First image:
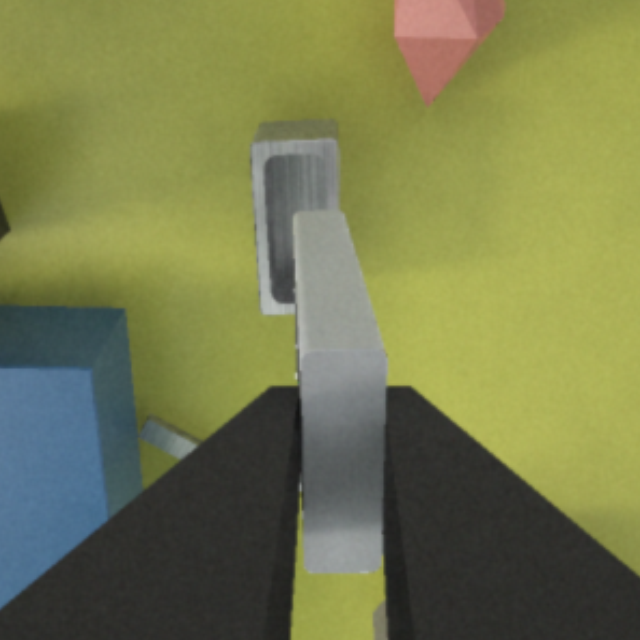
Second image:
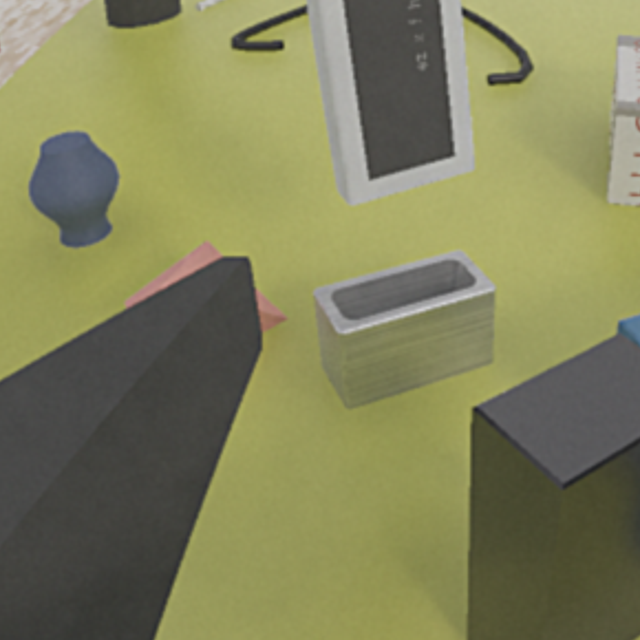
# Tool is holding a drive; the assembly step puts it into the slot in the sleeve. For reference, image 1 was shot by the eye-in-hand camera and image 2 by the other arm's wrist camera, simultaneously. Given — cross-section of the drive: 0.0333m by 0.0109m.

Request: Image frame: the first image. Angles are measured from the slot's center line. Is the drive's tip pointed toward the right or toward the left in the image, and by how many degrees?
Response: Toward the left, 3.0°
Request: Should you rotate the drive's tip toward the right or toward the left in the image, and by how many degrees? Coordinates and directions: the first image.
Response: Toward the right, 3.0°
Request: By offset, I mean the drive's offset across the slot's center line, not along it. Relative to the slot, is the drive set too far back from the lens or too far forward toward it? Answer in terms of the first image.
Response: Too far back from the lens, 3.2 mm.
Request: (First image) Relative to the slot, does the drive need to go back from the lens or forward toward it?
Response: Forward toward the lens, 3.2 mm.
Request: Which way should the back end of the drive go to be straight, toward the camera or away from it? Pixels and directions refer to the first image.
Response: Away from the camera, by 4.5°.
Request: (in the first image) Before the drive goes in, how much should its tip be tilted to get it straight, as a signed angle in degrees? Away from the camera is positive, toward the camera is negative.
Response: -4.5°
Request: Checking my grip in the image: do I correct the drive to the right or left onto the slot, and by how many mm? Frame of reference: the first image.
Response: Left, 6.5 mm
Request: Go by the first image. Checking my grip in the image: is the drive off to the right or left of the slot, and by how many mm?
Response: Right, 6.5 mm
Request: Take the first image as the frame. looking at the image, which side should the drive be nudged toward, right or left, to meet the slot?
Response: left
